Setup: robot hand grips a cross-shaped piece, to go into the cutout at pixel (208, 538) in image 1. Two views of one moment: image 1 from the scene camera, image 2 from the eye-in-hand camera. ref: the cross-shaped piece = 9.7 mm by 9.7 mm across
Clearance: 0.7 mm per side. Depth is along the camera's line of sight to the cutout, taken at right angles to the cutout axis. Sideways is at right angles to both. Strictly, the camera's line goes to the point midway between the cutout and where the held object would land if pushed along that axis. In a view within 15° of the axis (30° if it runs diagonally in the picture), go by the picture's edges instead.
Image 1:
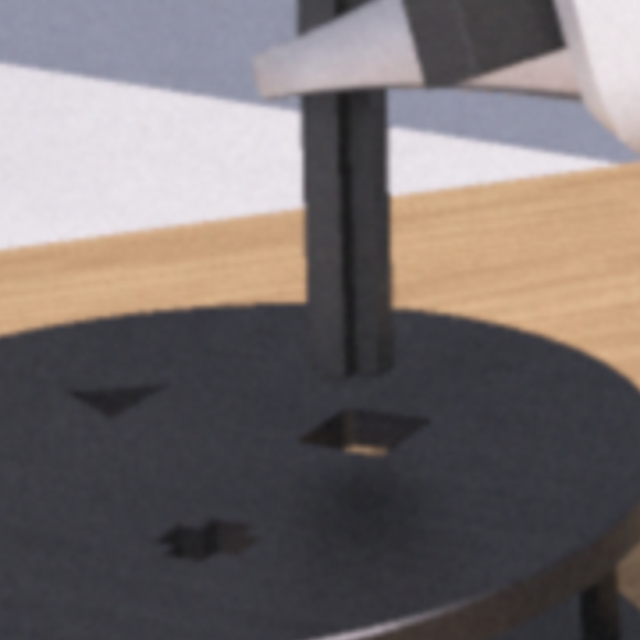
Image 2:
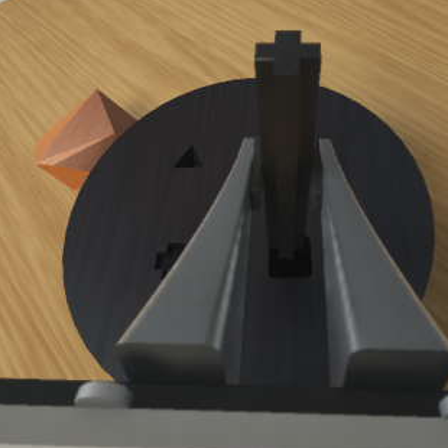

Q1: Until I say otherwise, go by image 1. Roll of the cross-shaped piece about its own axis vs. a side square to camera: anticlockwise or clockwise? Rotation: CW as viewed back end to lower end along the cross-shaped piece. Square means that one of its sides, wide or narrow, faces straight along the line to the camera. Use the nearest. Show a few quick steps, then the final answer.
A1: Across its lower end, its midline runs from [317, 365] to [386, 374]
Square to the camera, that would run from [311, 371] to [391, 368]
So it's rolled about 32° clockwise
Answer: clockwise

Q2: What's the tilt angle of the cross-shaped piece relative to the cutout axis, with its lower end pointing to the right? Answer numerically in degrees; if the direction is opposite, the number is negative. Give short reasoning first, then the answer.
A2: Lower end at [351, 369]
30 mm back along its center line: [344, 124]
If it were straight, that would be at [333, 128]
The difference has a component of 11.3 px to the right
At about 8.51 px/mm, that's 11.3 / 8.51 = 1.3 mm
Its back end leans asin(1.3 / 30) = 2° that way, so its lower end points to the left
Answer: -2

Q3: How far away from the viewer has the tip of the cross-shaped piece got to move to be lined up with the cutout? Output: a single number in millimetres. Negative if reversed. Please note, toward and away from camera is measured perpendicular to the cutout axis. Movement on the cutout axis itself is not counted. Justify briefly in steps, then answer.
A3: Image 1: lower end at [351, 369], cutout at [208, 538]
Image 2: lower end at [285, 242], cutout at [173, 259]
Let g be the gap along the axis, d the offset away from image 1's camera, and s the offset to the right in image 1
s ≈ 17.9 mm
In image 1 it looks 18.2 mm out along the axis: 0.92 g + 0.38 d - 0.01 s = 18.2
In image 2 it looks 26.3 mm across the axis (right is positive): 0.99 d - 0.14 s = 26.3
Solving: g = 8.0 mm, d = 29.1 mm
Answer: -29.1

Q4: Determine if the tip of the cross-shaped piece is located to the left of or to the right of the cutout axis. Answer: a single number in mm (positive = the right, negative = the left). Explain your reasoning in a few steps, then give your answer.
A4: Lower end at [351, 369], cutout at [208, 538]
Gap along the axis ≈ 8.0 mm
Pushed straight in, it lands at [356, 431]
Its miss has a component of 155.3 px to the right
Scale that way ≈ 8.68 px/mm
Offset = 155.3 / 8.68 = 17.9 mm
Answer: 17.9

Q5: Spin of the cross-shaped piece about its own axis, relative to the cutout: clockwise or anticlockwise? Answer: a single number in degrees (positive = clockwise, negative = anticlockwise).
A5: 1

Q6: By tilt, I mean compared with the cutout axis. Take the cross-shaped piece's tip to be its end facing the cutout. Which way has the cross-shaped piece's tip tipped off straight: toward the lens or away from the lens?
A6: Toward the lens, by 3°.

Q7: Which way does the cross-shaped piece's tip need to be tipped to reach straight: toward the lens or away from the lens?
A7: Away from the lens, by 3°.
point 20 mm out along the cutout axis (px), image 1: [193, 366]
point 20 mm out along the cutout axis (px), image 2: [152, 230]
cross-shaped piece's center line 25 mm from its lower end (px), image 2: [286, 198]
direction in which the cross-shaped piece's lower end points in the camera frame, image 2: [0.02, 0.60, 0.80]
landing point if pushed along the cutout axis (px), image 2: [287, 253]

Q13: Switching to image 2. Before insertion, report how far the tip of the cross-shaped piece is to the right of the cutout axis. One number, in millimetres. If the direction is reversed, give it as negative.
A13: 30.9
